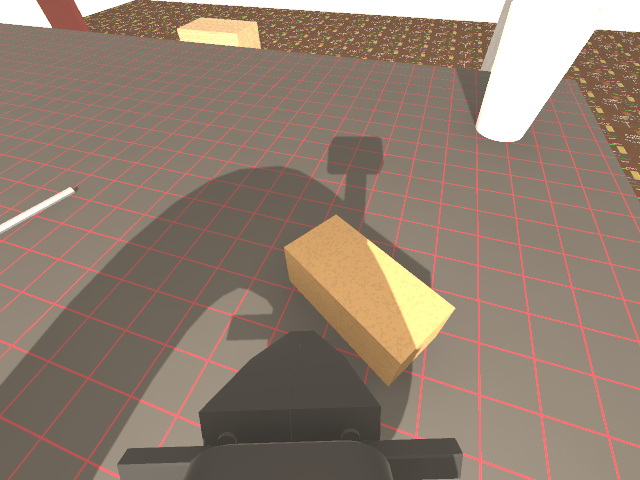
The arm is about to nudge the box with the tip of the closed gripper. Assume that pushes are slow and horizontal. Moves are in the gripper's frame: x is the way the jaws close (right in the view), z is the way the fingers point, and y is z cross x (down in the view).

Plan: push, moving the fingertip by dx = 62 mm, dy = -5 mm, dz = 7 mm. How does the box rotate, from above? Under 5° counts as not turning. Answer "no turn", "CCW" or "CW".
CCW
